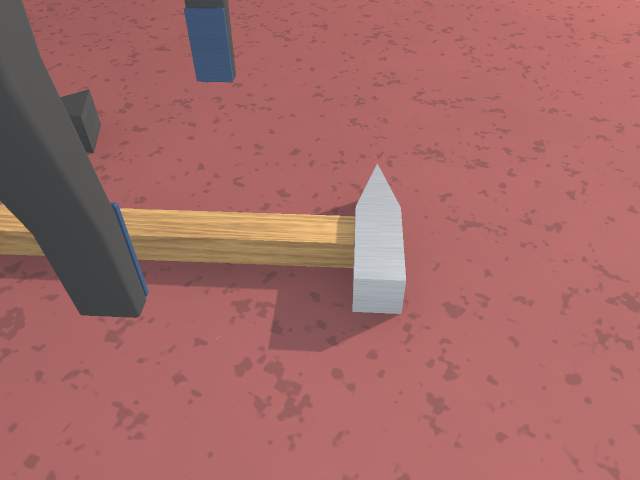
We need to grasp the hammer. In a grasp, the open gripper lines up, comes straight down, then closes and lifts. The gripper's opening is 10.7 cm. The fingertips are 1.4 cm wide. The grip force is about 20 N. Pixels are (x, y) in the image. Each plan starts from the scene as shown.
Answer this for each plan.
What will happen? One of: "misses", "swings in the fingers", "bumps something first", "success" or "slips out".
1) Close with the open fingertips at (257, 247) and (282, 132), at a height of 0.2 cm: bumps something first
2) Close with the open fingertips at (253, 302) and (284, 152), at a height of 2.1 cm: misses
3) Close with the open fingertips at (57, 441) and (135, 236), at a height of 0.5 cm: bumps something first
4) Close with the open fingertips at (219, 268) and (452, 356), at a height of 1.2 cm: misses
